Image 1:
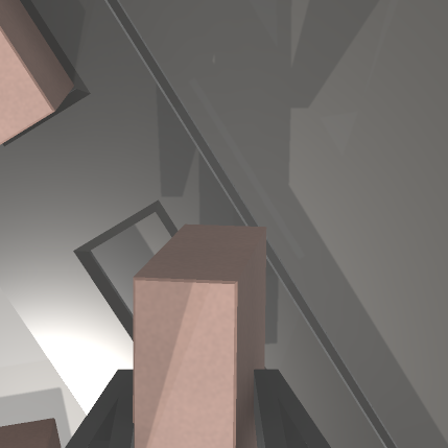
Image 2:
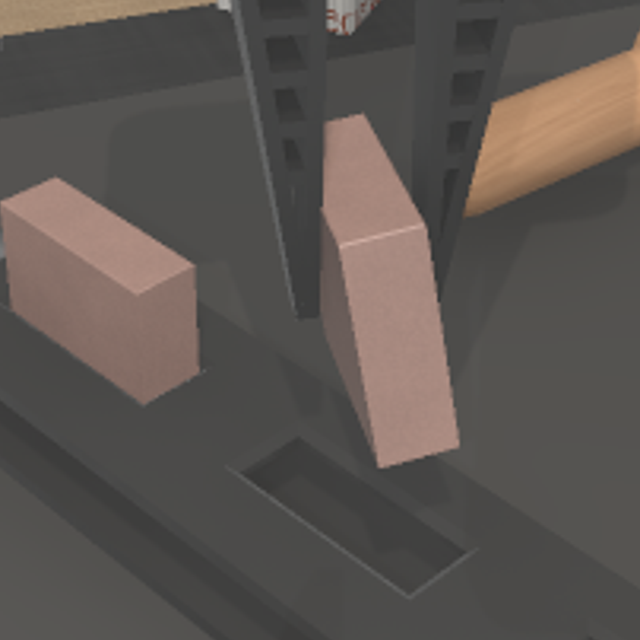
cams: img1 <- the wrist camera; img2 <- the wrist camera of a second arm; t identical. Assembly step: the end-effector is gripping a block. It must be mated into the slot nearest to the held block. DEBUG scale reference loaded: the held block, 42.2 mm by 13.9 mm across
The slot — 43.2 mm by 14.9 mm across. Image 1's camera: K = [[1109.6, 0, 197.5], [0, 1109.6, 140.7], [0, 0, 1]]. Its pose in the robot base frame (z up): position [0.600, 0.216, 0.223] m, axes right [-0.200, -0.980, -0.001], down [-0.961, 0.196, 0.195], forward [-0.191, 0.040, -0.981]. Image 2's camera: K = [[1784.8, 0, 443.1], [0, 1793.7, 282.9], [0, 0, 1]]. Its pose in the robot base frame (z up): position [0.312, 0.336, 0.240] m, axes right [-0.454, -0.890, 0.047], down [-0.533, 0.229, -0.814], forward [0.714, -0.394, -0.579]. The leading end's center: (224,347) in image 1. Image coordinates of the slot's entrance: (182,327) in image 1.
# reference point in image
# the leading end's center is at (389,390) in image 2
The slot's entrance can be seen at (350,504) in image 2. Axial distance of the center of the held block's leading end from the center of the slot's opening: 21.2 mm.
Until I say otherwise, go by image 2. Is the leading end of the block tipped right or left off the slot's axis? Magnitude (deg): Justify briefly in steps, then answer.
Leading end at (389,390)
30 mm back along its center line: (364,243)
If it were straight, that would be at (394,248)
The difference has a component of 30.9 px left
At about 6.04 px/mm, that's 30.9 / 6.04 = 5.1 mm
Its rear end leans asin(5.1 / 30) = 10° that way, so its leading end points right
=> 10° right
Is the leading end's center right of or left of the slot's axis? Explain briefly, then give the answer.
Leading end at (389,390), slot at (350,504)
Gap along the axis ≈ 21.2 mm
Pushed straight in, it lands at (386,482)
Its miss has a component of 34.4 px right
Scale that way ≈ 5.55 px/mm
Offset = 34.4 / 5.55 = 6.2 mm
=> Right
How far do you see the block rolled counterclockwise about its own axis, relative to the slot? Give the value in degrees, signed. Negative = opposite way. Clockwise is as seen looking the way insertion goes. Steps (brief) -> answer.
Across its leading end, its midline runs from (351,400) to (427,380)
Matched to the slot, that would run from (361,410) to (416,371)
So it's rolled about 32° clockwise
=> -32
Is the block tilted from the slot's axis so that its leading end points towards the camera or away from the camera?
Towards
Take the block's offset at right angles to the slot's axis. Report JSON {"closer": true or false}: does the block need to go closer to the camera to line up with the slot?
{"closer": true}
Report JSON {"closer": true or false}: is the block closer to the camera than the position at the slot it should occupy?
{"closer": false}
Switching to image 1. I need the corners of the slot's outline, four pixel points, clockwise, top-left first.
(87,254), (155,214), (273,399), (207,436)
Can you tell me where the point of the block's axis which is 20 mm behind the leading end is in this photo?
(208,383)
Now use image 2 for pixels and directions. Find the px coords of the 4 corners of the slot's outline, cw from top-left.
(238,466), (298,429), (468,545), (409,588)
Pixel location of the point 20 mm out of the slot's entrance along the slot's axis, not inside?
(352,418)
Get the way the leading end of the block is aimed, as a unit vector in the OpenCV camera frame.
[0.13, 0.84, 0.53]
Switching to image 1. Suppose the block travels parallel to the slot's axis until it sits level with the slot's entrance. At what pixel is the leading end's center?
(222,305)
